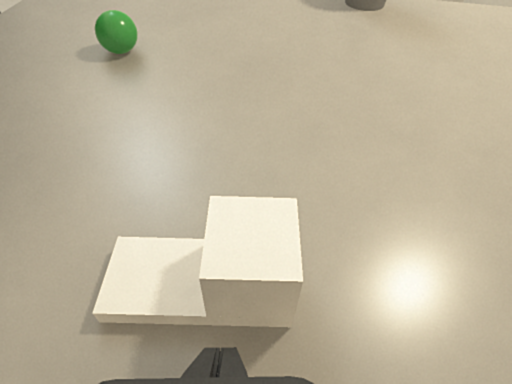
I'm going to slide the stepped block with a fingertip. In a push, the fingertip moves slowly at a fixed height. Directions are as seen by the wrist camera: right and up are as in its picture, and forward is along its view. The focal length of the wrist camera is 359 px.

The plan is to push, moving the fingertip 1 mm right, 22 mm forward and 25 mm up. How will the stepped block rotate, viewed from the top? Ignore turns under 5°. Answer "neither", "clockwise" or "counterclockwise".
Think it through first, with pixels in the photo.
The push goes from [220, 354] to [227, 282].
In the photo, it goes mostly up.
The center of mass is at [229, 266].
The push's line passes through the center of mass.
Pushing up, through the center of mass, slides it with almost no turn.
Answer: neither

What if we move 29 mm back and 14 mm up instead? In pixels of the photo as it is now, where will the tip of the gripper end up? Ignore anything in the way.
[212, 350]

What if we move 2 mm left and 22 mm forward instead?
[221, 333]
